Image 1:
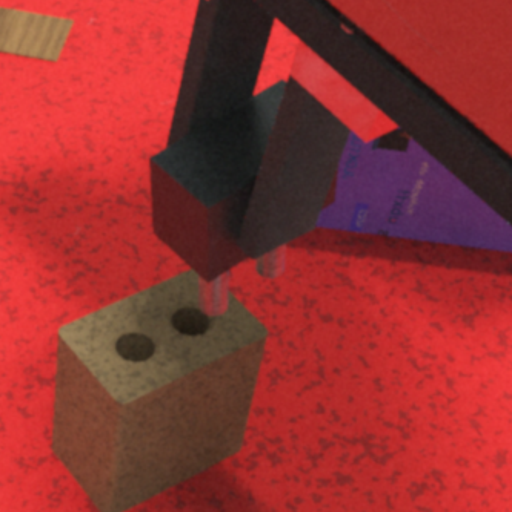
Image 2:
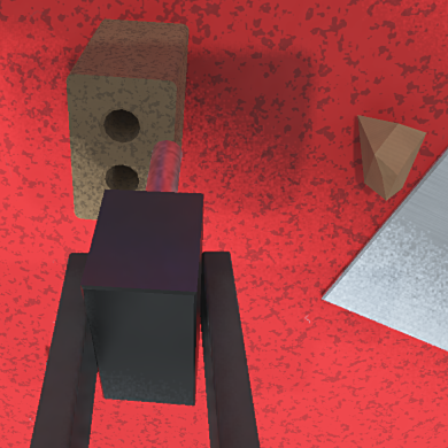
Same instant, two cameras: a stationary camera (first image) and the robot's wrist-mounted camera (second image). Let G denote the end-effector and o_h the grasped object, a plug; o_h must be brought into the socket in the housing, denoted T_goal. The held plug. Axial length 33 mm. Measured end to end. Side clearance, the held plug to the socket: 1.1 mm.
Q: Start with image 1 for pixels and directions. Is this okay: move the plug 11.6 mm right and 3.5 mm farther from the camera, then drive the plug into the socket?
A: Not yet. That move goes the wrong way. Tilt the plug's tail end 6° right and 7° farther from the camera, pivoting on its tip. Turn it 3° clockwise, as seen from its tail end. Shift the plug 11.6 mm left and 3.5 mm farther from the camera. Then push it straight in.
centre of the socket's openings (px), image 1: (163, 331)
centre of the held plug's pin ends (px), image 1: (241, 285)
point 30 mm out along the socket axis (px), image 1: (182, 202)
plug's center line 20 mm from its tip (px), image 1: (244, 201)
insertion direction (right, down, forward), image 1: [-0.05, 0.67, 0.74]
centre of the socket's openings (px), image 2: (121, 155)
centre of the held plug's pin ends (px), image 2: (168, 181)
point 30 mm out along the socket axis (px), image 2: (90, 250)
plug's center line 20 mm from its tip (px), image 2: (155, 274)
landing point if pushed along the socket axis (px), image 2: (176, 132)
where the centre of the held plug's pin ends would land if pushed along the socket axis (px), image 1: (227, 357)
